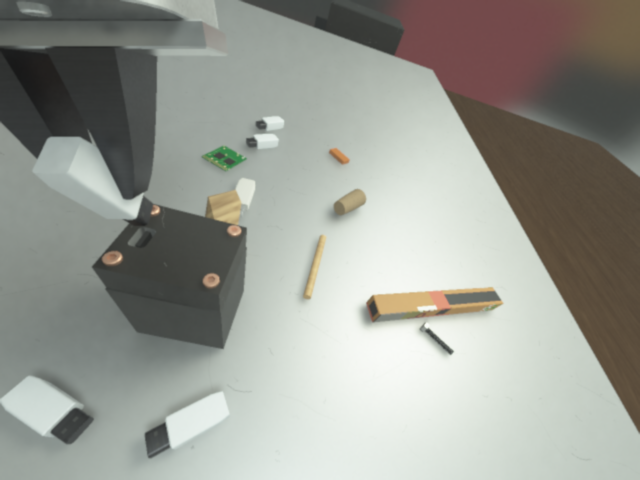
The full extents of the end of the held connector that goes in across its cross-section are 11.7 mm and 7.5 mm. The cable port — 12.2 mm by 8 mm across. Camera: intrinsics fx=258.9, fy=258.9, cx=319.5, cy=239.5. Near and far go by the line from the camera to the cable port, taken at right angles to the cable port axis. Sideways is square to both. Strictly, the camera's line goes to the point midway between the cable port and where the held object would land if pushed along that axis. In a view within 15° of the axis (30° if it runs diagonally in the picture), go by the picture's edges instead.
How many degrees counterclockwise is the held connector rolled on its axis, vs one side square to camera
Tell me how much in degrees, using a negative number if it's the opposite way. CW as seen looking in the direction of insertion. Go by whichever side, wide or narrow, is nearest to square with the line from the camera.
32.5
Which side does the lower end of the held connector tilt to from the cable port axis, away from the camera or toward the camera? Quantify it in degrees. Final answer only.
Away, 8.9°
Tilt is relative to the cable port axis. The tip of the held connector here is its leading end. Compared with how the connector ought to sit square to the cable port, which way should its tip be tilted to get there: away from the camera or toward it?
Toward it
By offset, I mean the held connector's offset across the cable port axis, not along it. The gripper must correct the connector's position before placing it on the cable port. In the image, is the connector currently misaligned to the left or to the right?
To the right
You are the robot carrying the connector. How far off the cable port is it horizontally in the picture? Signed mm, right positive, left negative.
+3.3 mm
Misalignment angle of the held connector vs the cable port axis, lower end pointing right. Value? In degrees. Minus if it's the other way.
23.0
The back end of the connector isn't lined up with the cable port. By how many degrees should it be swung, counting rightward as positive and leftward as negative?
+23.0°
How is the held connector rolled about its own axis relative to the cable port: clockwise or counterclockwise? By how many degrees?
Counterclockwise, 8.3°
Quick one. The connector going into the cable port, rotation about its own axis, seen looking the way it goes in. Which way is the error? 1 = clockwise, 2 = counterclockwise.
2
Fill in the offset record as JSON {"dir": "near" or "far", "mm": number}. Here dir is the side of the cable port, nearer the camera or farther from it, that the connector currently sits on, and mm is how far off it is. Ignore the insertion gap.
{"dir": "near", "mm": 3.3}
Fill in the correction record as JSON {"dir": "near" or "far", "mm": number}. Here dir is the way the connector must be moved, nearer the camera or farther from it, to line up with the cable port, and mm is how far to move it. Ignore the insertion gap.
{"dir": "far", "mm": 3.3}
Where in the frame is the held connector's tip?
(142, 213)
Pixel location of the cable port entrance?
(142, 237)
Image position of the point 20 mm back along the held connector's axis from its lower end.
(106, 188)
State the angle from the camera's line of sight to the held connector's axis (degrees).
42.4°
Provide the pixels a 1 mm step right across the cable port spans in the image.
2.5
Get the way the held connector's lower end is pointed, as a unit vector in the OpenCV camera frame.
[0.00, 0.35, 0.94]
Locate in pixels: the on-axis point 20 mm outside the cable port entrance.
(130, 207)
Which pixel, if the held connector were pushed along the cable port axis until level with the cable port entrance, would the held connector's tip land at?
(152, 240)
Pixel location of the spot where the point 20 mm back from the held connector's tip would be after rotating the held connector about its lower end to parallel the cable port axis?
(129, 176)
